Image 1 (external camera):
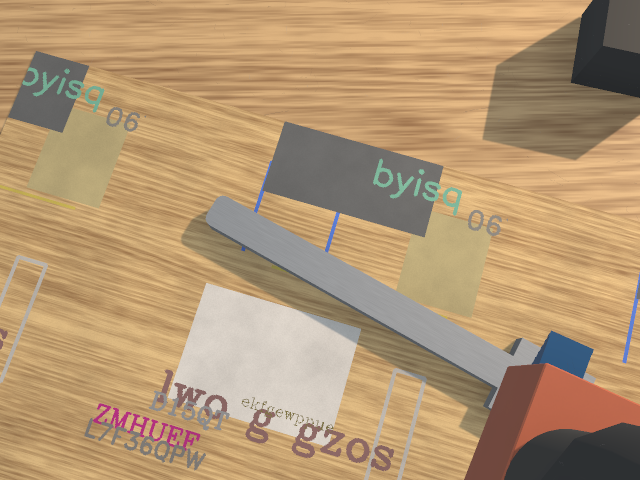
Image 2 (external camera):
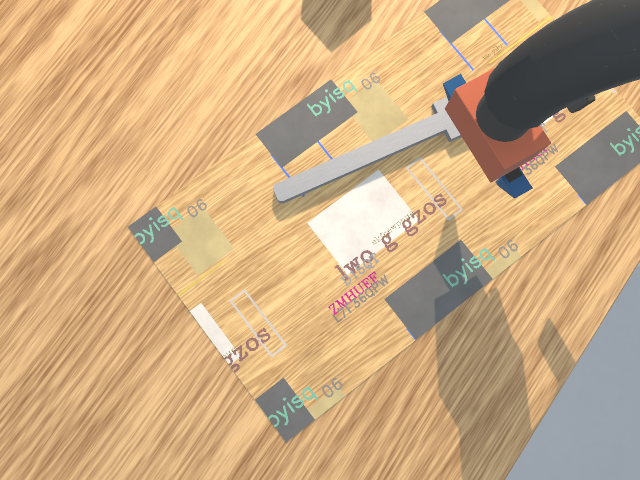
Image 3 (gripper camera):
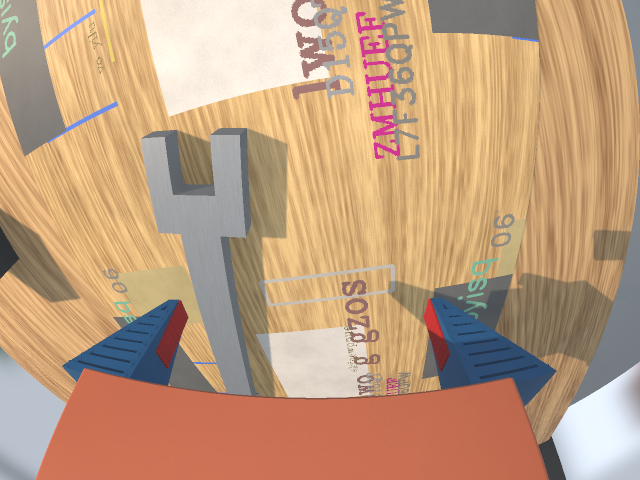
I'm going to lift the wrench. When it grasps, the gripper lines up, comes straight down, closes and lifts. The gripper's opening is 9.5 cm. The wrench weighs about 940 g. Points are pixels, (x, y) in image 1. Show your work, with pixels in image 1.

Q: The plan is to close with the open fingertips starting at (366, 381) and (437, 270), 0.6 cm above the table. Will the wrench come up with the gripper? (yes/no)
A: Way in: clear.
The fingers overlap it by 0.8 cm from their tips.
Width at the pads: 2.4 cm
Once gripped, the pads press on it head-on.
Weight: about 940 g
Center of mass: (405, 317), 0.1 cm horizontally from the middle of where it's gripped
The pads can hold that.
Answer: yes
